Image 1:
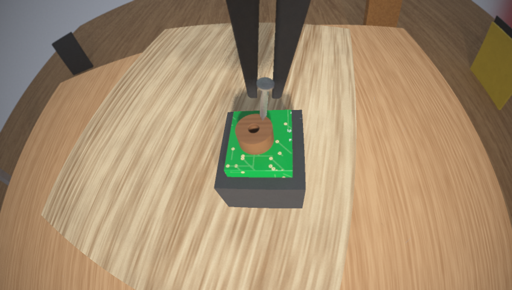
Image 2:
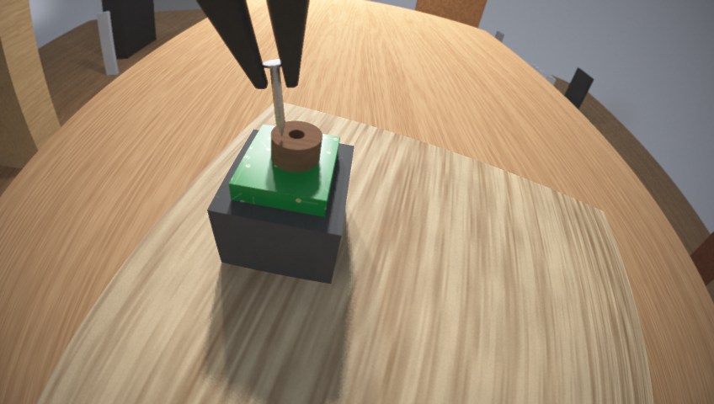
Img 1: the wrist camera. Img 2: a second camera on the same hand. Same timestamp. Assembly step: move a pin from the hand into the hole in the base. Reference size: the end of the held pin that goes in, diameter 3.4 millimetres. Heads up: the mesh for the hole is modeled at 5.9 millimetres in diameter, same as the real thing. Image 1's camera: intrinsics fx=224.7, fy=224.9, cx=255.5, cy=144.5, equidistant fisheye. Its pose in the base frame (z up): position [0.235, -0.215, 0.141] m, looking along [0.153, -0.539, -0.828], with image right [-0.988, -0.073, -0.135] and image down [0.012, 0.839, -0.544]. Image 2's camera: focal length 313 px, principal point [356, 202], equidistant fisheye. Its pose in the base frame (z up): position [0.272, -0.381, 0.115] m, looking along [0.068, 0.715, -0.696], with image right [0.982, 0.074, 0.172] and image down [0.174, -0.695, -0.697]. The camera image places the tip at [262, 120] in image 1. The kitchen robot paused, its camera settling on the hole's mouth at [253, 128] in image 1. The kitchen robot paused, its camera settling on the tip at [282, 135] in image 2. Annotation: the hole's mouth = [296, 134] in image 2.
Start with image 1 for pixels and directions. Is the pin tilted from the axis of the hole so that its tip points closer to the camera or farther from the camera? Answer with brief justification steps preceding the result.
If it were straight, the pin would be seen about 40° from end-on
It's seen about 35° from end-on
Its top leans 40 - 35 = 5° closer to the camera, so its tip points farther from the camera
Final answer: Farther
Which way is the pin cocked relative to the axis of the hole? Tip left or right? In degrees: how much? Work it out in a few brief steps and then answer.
Tip at [262, 120]
20 mm back along its center line: [264, 94]
If it were straight, that would be at [257, 92]
The difference has a component of 6.2 px right
At about 2.23 px/mm, that's 6.2 / 2.23 = 2.8 mm
Its top leans asin(2.8 / 20) = 8° that way, so its tip points left
Final answer: Left, 8°
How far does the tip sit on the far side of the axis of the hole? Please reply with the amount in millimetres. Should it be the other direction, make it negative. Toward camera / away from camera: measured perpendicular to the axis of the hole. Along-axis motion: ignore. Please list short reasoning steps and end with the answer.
Image 1: tip at [262, 120], hole at [253, 128]
Image 2: tip at [282, 135], hole at [296, 134]
Let g be the gap along the axis, d the offset away from image 1's camera, and s the offset to the right in image 1
s ≈ 5.4 mm
In image 1 it looks 2.9 mm out along the axis: 0.62 g + 0.78 d - 0.03 s = 2.9
In image 2 it looks -0.8 mm out along the axis: 0.83 g - 0.55 d - 0.02 s = -0.8
Solving: g = 1.2 mm, d = 3.0 mm
Final answer: 3.0
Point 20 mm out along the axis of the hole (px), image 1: [247, 101]
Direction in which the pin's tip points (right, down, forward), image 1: [-0.02, 0.48, 0.88]
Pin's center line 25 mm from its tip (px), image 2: [275, 69]
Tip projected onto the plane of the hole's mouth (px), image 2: [282, 138]
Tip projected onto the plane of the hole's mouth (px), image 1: [262, 121]
